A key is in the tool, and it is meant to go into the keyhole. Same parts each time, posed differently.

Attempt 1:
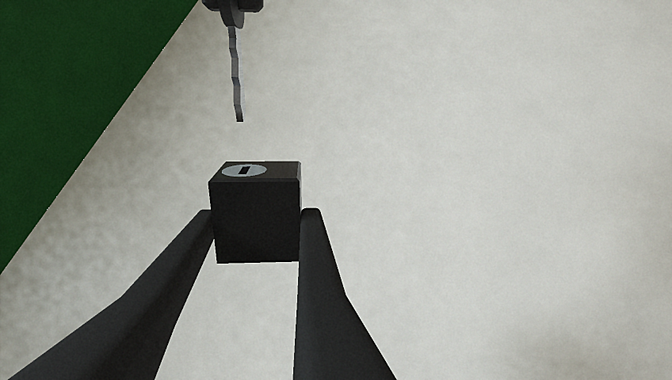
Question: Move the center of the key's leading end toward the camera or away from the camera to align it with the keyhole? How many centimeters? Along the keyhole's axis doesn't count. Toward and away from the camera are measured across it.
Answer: 0.0 cm

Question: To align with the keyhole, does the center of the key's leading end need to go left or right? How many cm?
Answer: 0.0 cm

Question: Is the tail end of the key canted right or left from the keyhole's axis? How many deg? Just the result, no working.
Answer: 0 degrees

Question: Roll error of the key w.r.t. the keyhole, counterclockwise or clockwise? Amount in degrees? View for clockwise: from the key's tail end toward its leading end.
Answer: 0 degrees

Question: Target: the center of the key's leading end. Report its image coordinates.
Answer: (240, 121)

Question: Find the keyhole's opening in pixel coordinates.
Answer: (244, 170)

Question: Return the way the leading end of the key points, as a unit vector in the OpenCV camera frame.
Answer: [-0.01, 0.94, 0.33]

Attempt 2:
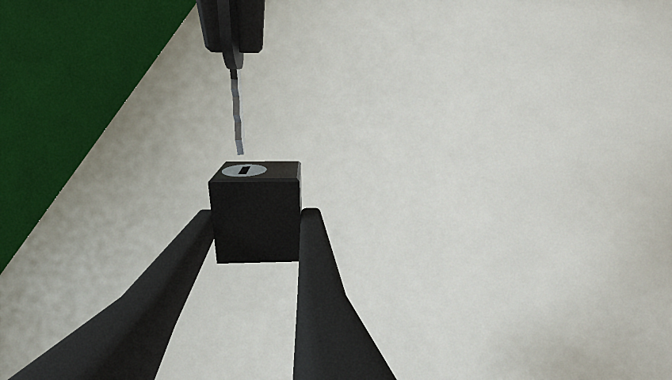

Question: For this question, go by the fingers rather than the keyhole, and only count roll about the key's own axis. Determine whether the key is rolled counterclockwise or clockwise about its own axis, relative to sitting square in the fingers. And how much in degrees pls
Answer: 0 degrees

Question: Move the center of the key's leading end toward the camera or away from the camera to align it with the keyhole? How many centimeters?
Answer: 0.4 cm toward

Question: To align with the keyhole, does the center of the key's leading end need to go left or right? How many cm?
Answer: 0.1 cm right

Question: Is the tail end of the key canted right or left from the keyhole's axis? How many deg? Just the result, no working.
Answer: 0 degrees

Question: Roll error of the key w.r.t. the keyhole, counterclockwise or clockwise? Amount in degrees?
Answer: 2 degrees counterclockwise

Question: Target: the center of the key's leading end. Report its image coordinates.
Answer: (241, 154)

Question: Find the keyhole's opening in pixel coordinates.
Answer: (244, 170)

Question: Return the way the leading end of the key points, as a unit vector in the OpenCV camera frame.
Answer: [-0.02, 0.94, 0.34]

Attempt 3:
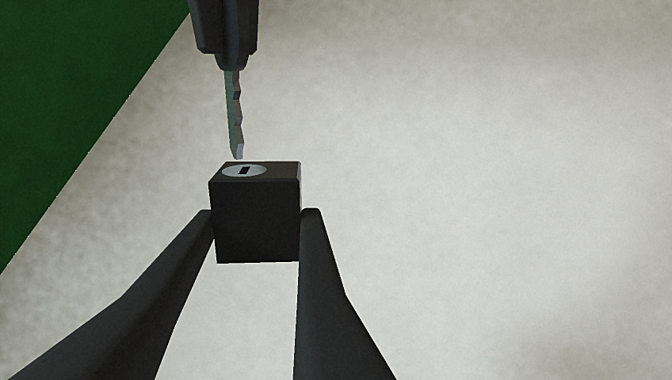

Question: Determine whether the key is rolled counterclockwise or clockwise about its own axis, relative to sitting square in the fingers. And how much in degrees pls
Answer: 0 degrees

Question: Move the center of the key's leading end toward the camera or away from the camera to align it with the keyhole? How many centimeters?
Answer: 0.1 cm away

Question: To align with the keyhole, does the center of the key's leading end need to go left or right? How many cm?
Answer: 0.2 cm right

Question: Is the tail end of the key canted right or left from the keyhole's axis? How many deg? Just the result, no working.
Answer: 0 degrees

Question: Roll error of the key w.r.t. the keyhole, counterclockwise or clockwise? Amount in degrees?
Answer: 30 degrees counterclockwise

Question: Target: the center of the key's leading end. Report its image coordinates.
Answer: (238, 158)

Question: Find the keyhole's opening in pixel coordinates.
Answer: (244, 170)

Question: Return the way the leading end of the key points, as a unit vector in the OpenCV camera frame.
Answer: [-0.01, 0.95, 0.32]

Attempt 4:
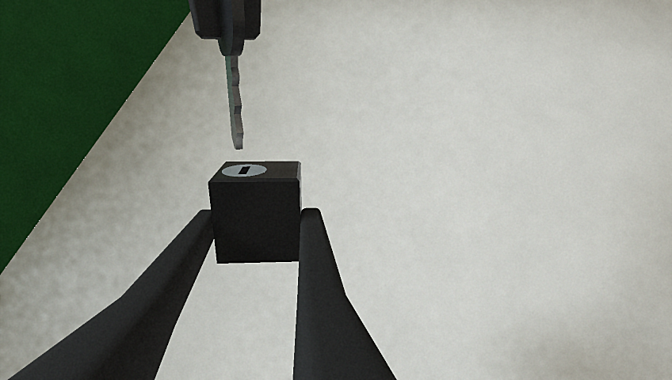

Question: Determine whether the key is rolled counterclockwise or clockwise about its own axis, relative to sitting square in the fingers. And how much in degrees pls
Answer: 8 degrees counterclockwise

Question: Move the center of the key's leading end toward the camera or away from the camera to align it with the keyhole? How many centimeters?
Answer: 0.4 cm away

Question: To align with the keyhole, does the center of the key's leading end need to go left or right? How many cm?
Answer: 0.1 cm right

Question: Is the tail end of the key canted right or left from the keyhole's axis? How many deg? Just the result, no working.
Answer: 0 degrees

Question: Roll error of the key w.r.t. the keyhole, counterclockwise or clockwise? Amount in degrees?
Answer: 23 degrees counterclockwise

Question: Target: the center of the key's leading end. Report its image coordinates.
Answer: (238, 148)

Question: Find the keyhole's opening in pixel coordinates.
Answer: (244, 170)

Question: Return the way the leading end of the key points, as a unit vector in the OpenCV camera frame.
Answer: [-0.01, 0.94, 0.33]

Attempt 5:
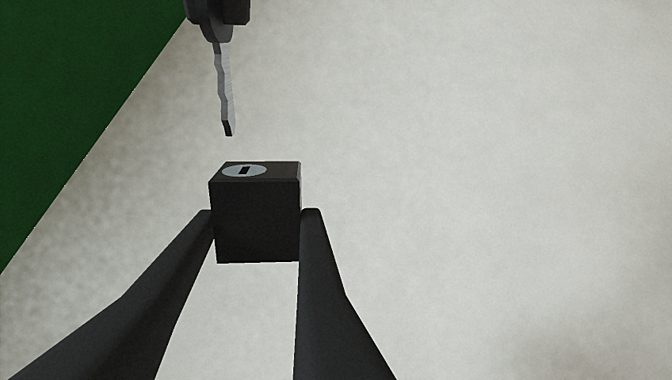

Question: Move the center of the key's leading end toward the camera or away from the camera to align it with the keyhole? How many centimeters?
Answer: 0.1 cm away

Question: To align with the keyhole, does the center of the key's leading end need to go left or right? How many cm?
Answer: 0.4 cm right

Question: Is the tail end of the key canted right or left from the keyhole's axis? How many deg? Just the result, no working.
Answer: 1 degree left

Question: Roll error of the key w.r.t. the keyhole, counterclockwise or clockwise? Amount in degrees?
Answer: 4 degrees clockwise

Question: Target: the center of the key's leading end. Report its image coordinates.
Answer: (230, 135)

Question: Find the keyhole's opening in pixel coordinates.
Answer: (244, 170)

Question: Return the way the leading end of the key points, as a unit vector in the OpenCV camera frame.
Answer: [-0.01, 0.92, 0.39]

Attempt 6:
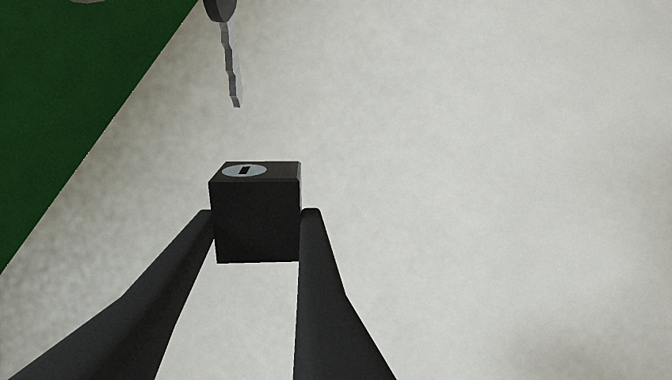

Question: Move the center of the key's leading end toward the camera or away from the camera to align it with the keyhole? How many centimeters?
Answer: 0.4 cm toward

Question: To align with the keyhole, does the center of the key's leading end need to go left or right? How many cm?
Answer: 0.1 cm right

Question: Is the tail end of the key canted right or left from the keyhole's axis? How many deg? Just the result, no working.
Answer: 3 degrees left

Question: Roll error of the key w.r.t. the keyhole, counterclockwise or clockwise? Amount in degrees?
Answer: 3 degrees clockwise

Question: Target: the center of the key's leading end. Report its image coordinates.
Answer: (237, 105)

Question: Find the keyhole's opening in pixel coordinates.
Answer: (244, 170)

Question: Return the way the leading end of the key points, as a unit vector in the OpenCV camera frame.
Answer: [-0.07, 0.72, 0.69]

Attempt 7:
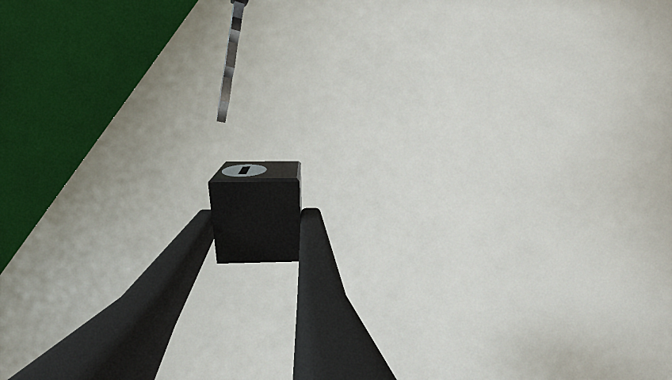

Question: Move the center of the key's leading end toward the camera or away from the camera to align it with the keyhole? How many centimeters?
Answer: 2.4 cm away

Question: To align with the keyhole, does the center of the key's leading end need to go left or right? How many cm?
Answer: 0.5 cm right

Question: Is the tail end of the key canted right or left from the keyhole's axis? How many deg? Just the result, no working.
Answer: 13 degrees right

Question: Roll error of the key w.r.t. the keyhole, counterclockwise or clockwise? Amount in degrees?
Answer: 14 degrees counterclockwise

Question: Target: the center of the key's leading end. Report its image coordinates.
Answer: (220, 120)

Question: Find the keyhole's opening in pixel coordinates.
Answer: (244, 170)

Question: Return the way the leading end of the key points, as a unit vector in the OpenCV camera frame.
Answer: [-0.25, 0.92, 0.31]

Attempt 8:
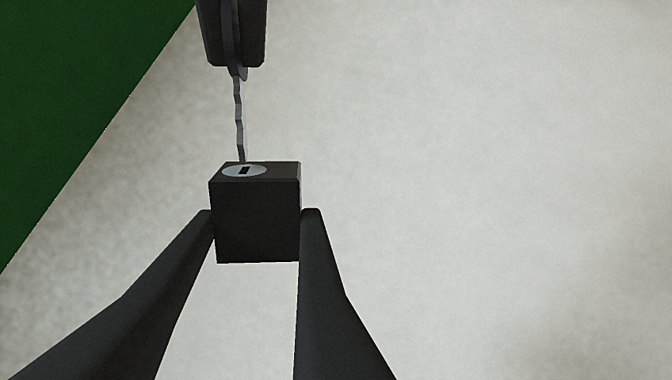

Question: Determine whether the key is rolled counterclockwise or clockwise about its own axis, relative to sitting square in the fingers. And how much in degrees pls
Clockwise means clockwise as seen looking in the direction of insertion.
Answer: 1 degree clockwise

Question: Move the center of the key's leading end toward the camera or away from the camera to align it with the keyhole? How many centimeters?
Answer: 0.2 cm toward

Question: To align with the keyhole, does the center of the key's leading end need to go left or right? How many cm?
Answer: 0.0 cm

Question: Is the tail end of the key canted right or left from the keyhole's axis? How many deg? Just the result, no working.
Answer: 1 degree right

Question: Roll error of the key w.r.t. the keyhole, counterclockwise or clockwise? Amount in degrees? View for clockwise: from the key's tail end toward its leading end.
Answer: 0 degrees

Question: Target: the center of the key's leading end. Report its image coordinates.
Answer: (243, 161)

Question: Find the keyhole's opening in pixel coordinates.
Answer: (244, 170)

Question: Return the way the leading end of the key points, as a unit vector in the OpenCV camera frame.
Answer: [0.04, 1.00, 0.08]
